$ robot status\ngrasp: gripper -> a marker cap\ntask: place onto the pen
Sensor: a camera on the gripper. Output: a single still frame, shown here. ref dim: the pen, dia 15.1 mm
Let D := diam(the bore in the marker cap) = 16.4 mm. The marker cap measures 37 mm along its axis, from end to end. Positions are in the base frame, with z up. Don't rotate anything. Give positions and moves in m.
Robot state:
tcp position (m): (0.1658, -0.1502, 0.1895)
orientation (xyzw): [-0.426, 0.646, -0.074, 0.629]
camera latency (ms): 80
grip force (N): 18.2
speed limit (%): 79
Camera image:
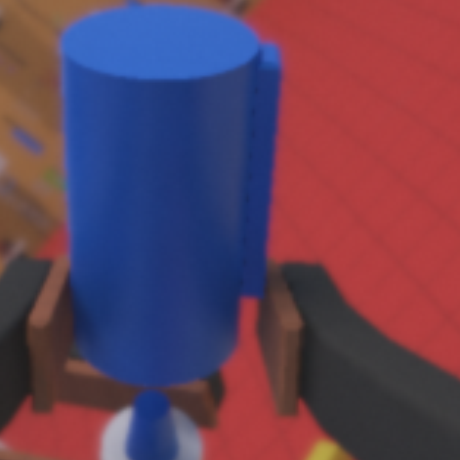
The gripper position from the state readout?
(0.1658, -0.1502, 0.1895)
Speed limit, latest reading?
79%
